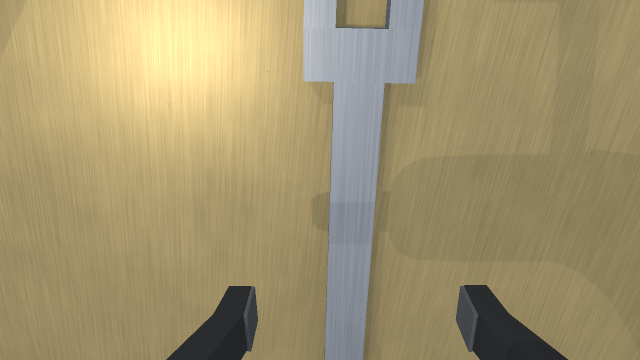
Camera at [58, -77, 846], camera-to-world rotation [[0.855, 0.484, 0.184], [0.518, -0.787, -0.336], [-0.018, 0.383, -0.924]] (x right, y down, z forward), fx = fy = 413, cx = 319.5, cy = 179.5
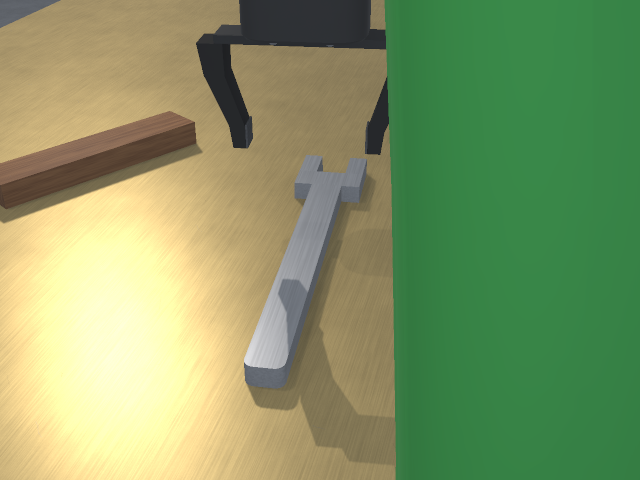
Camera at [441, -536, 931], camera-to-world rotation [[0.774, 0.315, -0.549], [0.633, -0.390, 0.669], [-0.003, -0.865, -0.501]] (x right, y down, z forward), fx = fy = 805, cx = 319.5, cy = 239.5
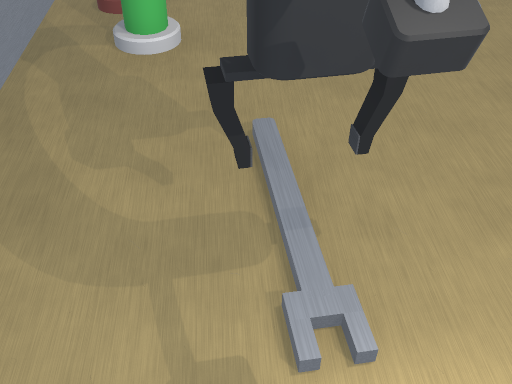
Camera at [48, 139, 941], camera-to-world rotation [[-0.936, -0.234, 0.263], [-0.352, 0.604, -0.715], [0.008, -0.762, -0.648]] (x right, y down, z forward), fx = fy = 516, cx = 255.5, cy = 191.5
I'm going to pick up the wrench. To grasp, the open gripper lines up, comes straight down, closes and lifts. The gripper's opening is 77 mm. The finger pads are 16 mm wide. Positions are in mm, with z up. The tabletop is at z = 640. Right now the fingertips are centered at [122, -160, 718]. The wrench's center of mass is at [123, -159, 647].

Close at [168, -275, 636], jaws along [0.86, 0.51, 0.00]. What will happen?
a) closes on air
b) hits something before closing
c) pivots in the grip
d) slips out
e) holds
b
